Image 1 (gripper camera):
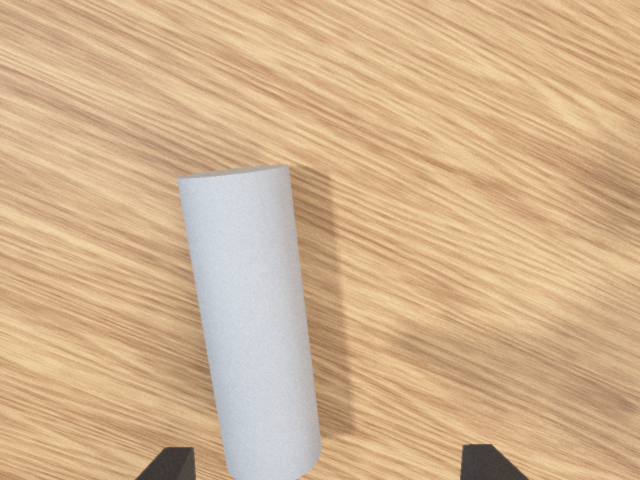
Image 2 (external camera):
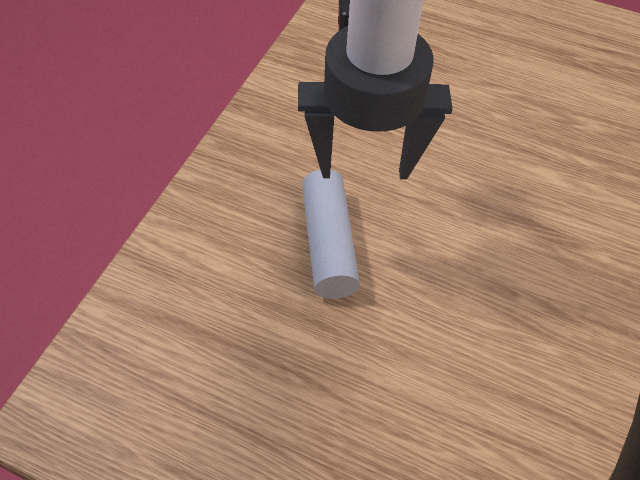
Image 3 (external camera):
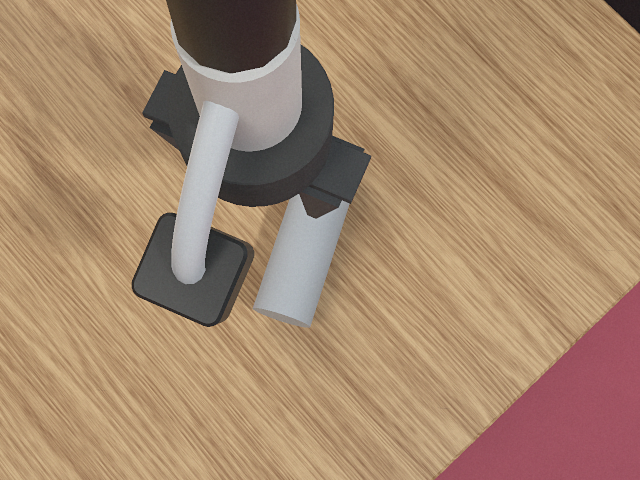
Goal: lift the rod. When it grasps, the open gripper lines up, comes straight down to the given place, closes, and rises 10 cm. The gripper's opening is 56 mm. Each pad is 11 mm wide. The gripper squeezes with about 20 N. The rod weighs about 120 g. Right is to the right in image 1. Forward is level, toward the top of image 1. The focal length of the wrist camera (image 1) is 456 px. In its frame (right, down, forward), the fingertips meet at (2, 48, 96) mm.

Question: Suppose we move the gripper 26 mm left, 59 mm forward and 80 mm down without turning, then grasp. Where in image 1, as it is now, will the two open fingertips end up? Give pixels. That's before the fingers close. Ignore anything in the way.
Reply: (168, 162) and (328, 162)

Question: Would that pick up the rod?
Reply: Yes.

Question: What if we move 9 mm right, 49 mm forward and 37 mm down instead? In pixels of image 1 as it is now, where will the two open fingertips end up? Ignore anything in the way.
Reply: (251, 208) and (462, 207)

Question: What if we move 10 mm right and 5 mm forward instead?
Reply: (239, 446) and (507, 443)
